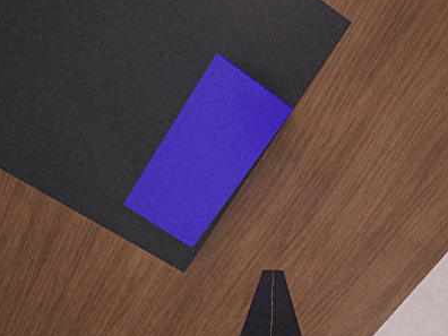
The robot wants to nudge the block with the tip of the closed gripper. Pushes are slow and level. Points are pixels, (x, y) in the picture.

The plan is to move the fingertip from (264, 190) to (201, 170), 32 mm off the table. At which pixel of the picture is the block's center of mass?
(209, 154)

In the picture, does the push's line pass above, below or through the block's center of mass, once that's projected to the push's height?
Below it

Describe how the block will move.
It slides, and turns clockwise by about 20° (seen from above).
